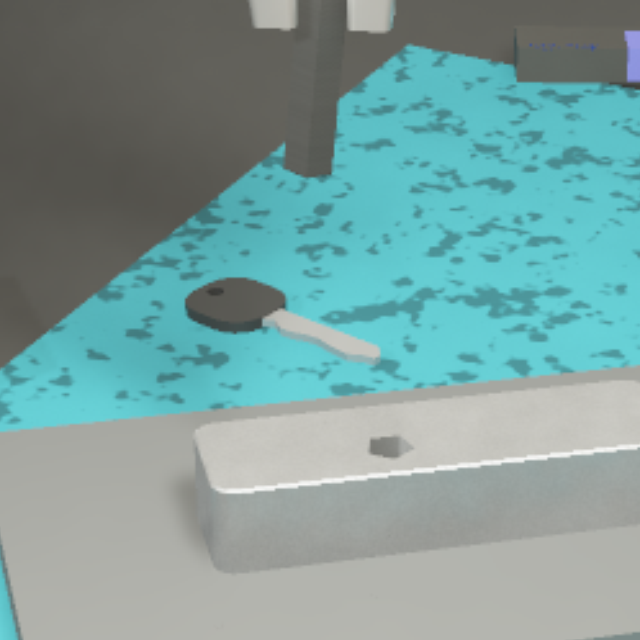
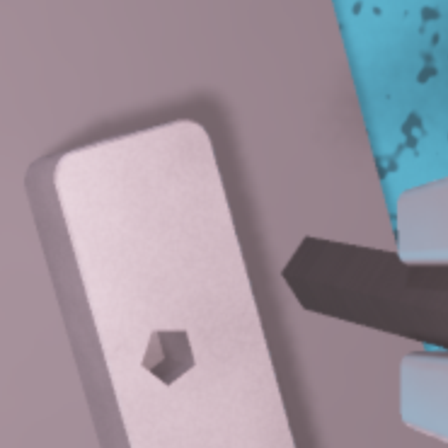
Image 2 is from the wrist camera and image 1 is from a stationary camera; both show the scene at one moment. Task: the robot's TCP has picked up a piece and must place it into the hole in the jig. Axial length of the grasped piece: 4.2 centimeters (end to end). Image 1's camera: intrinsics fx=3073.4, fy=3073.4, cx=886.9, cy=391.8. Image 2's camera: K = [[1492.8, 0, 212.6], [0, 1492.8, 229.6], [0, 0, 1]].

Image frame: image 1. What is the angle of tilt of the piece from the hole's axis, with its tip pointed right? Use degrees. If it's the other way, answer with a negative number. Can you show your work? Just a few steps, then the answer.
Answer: Tip at x=308, y=169
30 mm back along its center line: x=320, y=25
If it were straight, that would be at x=305, y=25
The difference has a component of 14.8 px right
At about 5.34 px/mm, that's 14.8 / 5.34 = 2.8 mm
Its rear end leans asin(2.8 / 30) = 5° that way, so its tip points left
So: -5
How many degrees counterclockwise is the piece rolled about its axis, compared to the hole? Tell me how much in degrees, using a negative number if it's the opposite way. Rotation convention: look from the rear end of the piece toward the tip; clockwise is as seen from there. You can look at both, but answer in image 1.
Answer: -16
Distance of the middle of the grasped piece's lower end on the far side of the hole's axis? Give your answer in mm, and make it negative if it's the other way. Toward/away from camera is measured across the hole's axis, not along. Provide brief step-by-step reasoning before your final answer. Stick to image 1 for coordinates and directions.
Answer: Image 1: tip at x=308, y=169, hole at x=389, y=446
Image 2: tip at x=313, y=272, hole at x=168, y=355
Let g be the gap along the axis, d the offset away from image 1's camera, and s the offset to the right in image 1
s ≈ -15.6 mm
In image 1 it looks 54.2 mm out along the axis: 0.87 g + 0.5 d + 0.01 s = 54.2
In image 2 it looks 16.2 mm out along the axis: 0.36 g + 0.89 d + 0.28 s = 16.2
Solving: g = 64.1 mm, d = -2.8 mm
So: -2.8
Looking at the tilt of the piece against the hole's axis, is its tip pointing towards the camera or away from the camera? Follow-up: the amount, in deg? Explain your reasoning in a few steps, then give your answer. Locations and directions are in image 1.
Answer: If it were straight, the piece would be seen about 65° from end-on
It's seen about 67° from end-on
Its rear end leans 67 - 65 = 2° away from the camera, so its tip points towards the camera
So: 2 degrees towards
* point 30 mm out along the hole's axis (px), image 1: x=389, y=318
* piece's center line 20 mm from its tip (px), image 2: x=394, y=290
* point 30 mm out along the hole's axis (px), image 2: x=238, y=369
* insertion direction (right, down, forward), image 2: [-0.38, 0.01, 0.93]
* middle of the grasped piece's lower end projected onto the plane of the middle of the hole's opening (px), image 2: x=146, y=265
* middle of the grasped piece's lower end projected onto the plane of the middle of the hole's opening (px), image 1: x=312, y=454
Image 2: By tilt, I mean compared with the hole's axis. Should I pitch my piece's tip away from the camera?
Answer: Yes.
